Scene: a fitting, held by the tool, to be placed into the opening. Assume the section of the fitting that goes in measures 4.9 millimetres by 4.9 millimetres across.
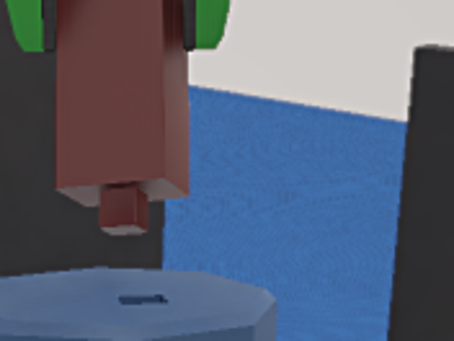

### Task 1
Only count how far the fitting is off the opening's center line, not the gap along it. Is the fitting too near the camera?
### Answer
No
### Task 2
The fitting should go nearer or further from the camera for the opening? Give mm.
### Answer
Nearer, 16.6 mm.
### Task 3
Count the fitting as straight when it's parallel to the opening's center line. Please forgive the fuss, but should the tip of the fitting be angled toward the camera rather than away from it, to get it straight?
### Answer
No
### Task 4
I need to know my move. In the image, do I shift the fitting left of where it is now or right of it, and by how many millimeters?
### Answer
Right of it, 2.2 mm
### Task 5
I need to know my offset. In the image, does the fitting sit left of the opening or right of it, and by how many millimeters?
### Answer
Left of it, 2.2 mm
